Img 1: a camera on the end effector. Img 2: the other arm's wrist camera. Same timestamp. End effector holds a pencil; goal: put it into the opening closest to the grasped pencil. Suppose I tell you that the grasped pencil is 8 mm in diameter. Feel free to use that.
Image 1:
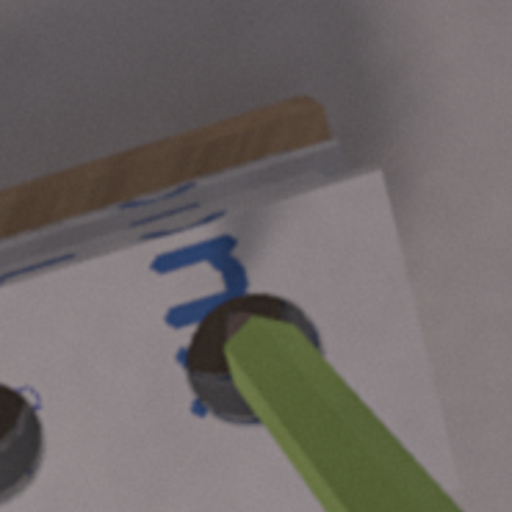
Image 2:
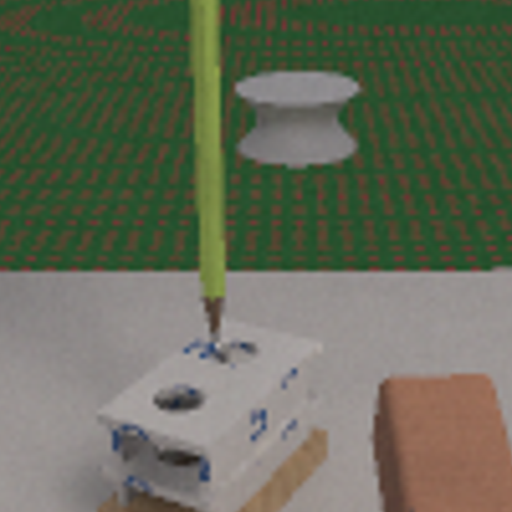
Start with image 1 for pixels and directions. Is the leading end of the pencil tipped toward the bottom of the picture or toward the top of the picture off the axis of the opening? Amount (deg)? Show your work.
Leading end at [232, 314]
50 mm back along its center line: [344, 453]
If it were straight, that would be at [344, 453]
The difference has a component of 0.0 px toward the bottom of the picture
At about 11.74 px/mm, that's 0.0 / 11.74 = 0.0 mm
Its tail end leans asin(0.0 / 50) = 0° that way
=> 0°

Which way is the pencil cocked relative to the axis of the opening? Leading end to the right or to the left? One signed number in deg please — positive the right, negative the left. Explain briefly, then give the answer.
Leading end at [232, 314]
50 mm back along its center line: [344, 453]
If it were straight, that would be at [344, 453]
The difference has a component of 0.0 px to the left
At about 12.24 px/mm, that's 0.0 / 12.24 = 0.0 mm
Its tail end leans asin(0.0 / 50) = 0° that way
=> 0

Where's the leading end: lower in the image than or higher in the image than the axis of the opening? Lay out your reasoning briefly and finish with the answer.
Leading end at [232, 314], opening at [254, 360]
Gap along the axis ≈ 1.9 mm
Pushed straight in, it lands at [228, 310]
Its miss has a component of 49.3 px toward the top of the picture
Scale that way ≈ 9.27 px/mm
Offset = 49.3 / 9.27 = 5.3 mm
=> Higher
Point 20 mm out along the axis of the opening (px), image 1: [294, 411]
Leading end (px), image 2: [215, 343]
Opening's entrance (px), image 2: [234, 351]
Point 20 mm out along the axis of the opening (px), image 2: [233, 291]
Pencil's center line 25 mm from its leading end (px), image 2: [212, 267]
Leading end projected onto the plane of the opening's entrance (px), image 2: [215, 349]

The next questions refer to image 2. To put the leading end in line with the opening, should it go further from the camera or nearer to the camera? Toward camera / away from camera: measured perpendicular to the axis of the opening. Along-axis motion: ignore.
Nearer
